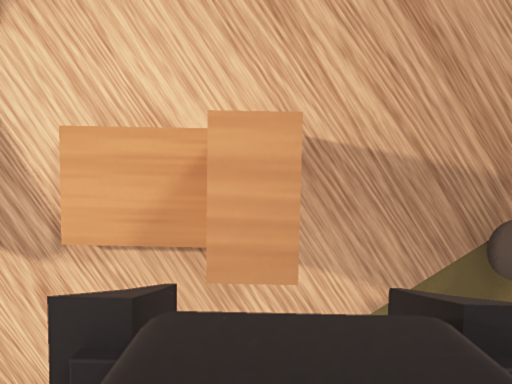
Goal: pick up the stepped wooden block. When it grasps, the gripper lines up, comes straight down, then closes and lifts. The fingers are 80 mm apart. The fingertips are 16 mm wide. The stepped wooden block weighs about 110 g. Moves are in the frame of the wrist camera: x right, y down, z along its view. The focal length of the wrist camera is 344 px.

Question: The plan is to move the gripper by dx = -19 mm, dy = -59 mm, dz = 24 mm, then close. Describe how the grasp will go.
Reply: It's held firmly, and lifts cleanly.

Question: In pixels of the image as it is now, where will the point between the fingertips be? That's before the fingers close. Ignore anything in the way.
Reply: (235, 157)

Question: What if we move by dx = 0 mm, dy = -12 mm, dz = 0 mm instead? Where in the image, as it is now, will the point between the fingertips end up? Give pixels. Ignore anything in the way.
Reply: (282, 275)

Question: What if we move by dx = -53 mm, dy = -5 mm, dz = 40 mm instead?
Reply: (169, 270)

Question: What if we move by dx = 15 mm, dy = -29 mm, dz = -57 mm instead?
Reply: (374, 259)
